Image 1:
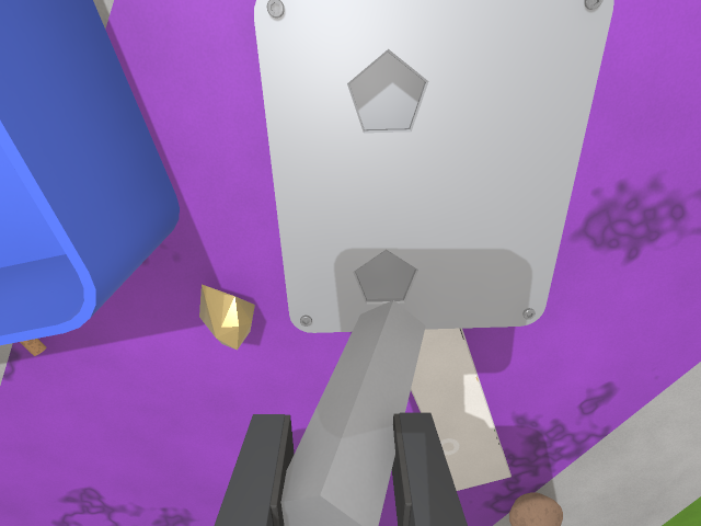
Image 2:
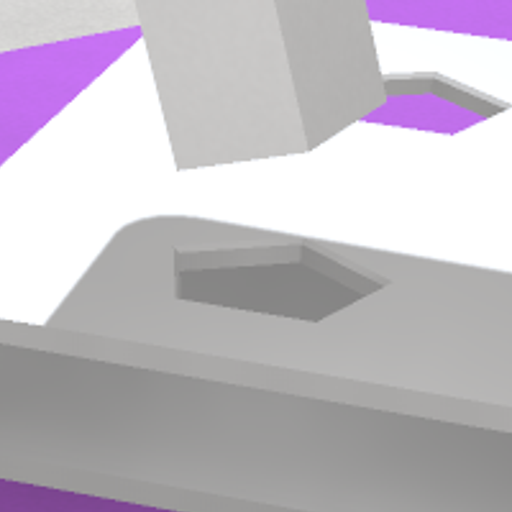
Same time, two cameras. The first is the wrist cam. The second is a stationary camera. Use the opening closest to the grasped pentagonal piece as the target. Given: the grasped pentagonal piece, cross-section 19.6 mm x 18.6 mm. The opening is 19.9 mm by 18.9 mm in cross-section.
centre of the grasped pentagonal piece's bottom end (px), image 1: (391, 328)
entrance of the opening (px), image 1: (385, 280)
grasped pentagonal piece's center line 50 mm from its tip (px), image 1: (339, 479)
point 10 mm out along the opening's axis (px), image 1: (388, 296)
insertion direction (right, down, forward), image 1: [-0.02, -0.47, 0.88]
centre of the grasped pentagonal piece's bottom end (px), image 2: (271, 129)
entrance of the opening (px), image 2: (272, 276)
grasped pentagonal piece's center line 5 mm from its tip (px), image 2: (258, 73)
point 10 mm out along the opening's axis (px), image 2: (281, 171)
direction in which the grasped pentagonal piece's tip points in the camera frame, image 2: [0.25, 0.87, 0.42]
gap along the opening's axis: 16.3 mm
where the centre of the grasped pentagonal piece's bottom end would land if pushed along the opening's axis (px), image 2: (256, 304)
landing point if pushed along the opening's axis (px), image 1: (387, 299)
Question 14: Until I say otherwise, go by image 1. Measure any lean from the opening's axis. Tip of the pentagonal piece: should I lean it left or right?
Left.
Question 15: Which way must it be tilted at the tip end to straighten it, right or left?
left
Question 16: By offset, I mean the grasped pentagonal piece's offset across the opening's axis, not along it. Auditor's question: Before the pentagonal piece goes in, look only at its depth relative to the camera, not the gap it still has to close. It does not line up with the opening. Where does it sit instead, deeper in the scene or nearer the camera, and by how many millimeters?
Deeper in the scene, 7.3 mm
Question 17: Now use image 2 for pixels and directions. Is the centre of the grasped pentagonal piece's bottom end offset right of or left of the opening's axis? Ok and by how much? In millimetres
left, 1.2 mm
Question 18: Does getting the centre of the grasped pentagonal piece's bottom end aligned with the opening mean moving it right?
yes
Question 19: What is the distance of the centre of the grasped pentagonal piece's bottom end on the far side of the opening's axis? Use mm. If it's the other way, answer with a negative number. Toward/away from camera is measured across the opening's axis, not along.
-7.2
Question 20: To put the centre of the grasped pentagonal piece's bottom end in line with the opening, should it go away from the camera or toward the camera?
away
